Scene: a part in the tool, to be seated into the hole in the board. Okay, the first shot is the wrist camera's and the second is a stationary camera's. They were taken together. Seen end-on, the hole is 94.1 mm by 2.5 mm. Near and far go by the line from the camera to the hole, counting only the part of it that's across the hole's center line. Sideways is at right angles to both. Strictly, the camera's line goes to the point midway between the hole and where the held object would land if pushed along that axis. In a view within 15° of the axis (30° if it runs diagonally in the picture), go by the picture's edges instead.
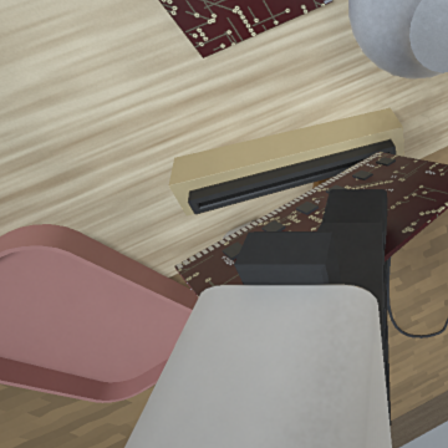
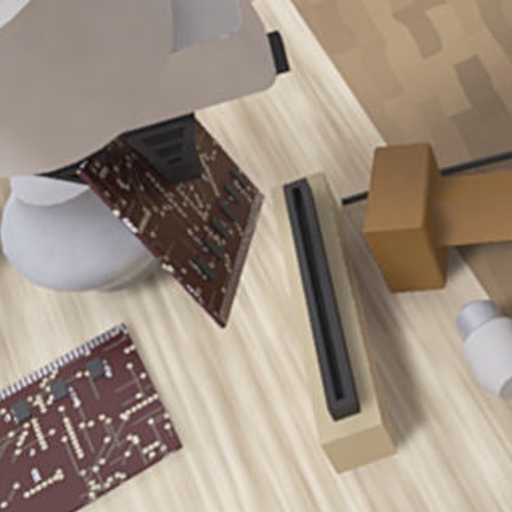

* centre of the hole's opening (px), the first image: (301, 178)
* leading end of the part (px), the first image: (297, 198)
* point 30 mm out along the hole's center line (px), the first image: (311, 222)
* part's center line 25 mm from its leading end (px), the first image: (331, 213)
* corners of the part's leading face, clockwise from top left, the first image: (181, 261), (375, 153), (375, 156), (183, 265)
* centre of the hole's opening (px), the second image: (316, 285)
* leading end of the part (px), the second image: (246, 256)
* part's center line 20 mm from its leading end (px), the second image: (206, 212)
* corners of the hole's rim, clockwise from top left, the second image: (292, 191), (299, 189), (343, 393), (335, 395)
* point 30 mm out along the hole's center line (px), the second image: (290, 235)
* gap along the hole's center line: 29.8 mm
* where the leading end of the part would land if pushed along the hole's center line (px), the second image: (273, 306)
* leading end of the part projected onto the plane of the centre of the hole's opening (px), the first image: (289, 155)

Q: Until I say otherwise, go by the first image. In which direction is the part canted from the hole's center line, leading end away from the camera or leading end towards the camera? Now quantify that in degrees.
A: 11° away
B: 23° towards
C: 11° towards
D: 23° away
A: D

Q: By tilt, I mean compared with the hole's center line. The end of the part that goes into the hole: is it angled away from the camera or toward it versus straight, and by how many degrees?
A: Away from the camera, 23°

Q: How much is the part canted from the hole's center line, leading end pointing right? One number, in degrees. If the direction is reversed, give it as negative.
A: -26

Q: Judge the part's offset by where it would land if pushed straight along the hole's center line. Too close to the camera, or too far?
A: Too close.

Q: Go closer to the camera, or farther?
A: Farther.

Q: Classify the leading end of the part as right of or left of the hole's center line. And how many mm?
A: 3.5 mm left

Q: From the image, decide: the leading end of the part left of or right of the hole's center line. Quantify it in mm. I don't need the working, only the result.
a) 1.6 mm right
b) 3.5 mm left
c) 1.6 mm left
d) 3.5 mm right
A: b

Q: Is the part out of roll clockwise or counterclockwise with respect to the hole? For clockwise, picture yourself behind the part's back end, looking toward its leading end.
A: clockwise
